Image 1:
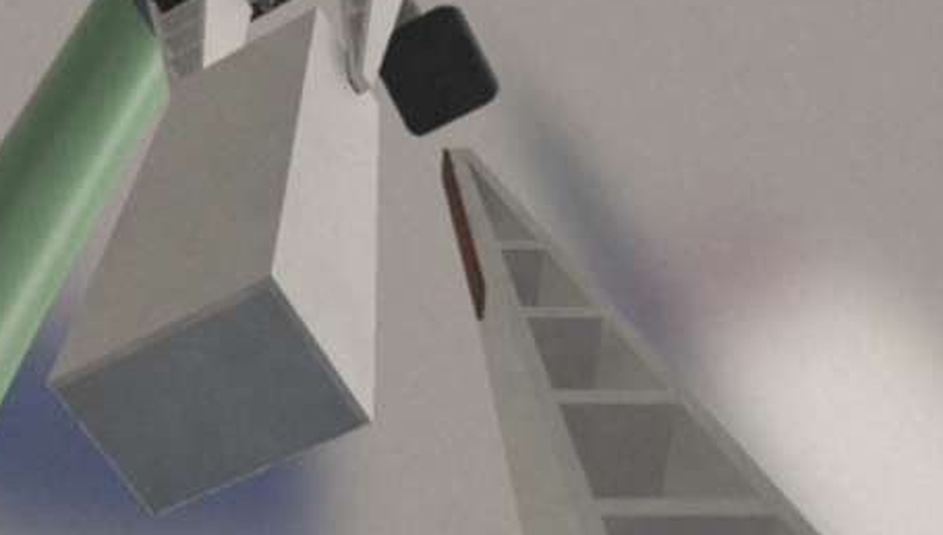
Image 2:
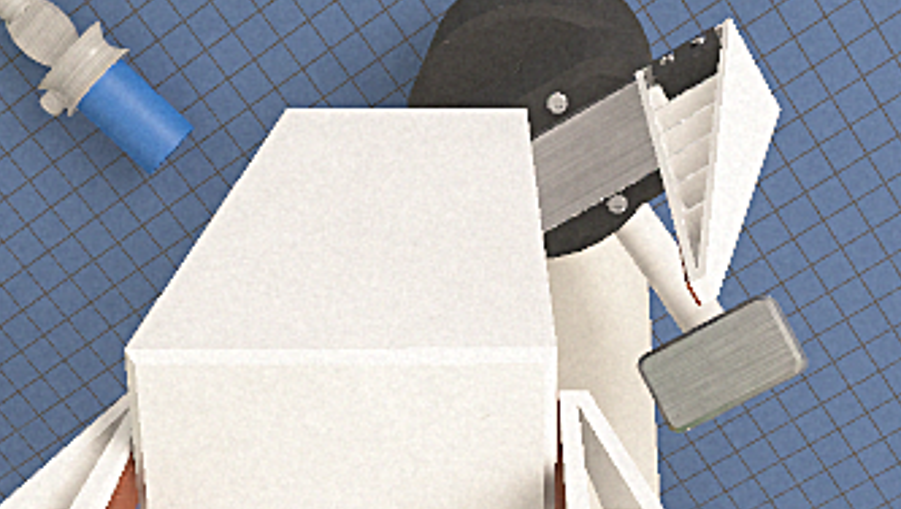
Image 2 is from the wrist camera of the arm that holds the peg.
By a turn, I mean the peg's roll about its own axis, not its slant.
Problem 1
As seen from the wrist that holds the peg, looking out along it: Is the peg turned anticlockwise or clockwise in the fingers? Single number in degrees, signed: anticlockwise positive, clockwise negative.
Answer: 0
